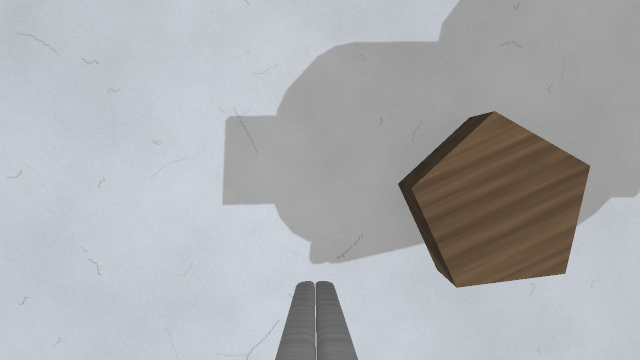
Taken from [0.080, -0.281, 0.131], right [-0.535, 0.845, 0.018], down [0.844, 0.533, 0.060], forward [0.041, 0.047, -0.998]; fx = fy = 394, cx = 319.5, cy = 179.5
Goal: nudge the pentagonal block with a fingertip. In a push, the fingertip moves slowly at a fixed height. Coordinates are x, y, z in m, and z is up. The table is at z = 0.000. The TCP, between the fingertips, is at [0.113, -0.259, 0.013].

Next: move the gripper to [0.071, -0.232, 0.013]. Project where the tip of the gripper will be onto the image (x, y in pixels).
[464, 220]

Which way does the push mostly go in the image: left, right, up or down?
right

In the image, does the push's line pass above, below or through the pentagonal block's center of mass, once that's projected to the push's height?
Through it

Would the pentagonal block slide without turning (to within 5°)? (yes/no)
yes

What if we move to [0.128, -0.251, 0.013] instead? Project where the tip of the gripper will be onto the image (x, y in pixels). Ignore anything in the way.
[309, 343]
